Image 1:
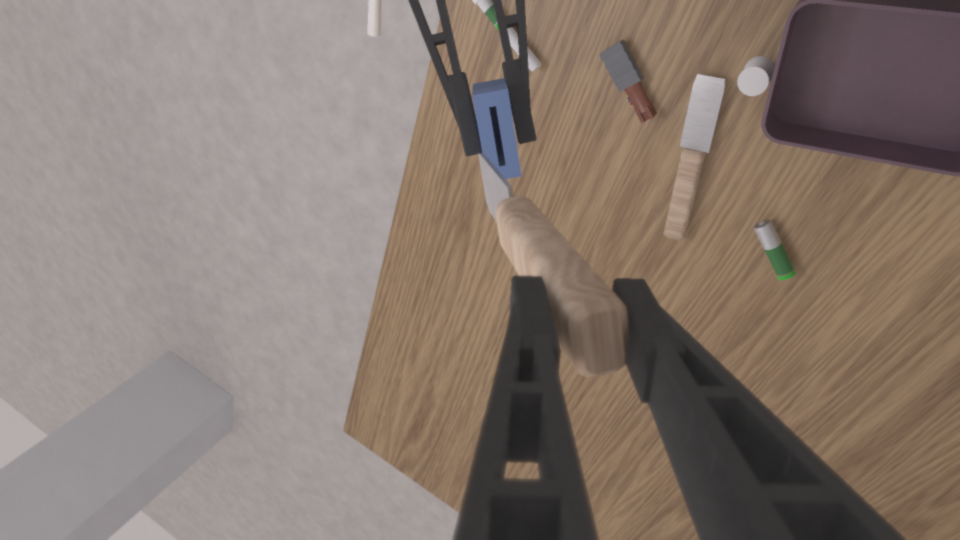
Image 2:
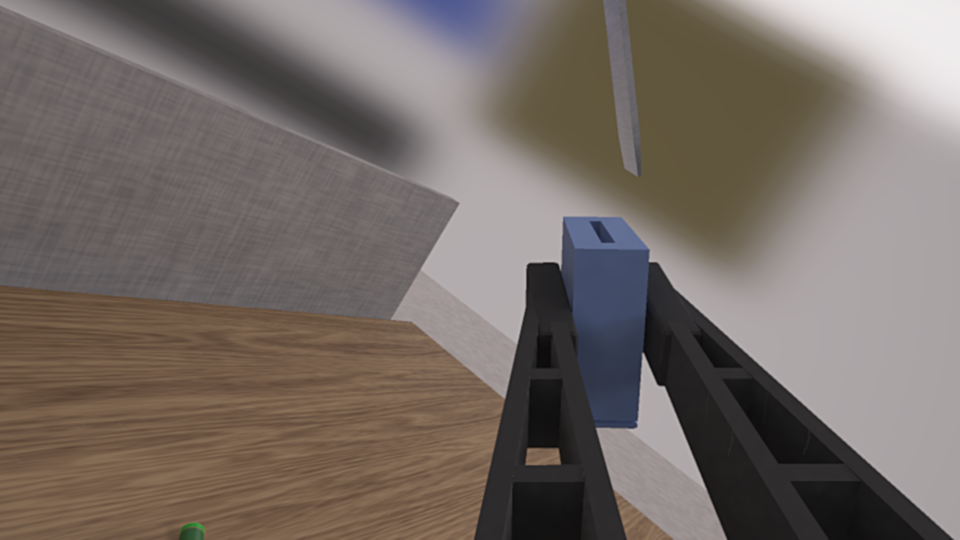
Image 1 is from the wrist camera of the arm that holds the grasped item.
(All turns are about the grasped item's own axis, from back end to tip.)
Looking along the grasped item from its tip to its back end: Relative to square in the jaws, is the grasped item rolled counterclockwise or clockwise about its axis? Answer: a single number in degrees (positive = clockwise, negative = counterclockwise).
+11

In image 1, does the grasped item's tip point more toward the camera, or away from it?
away
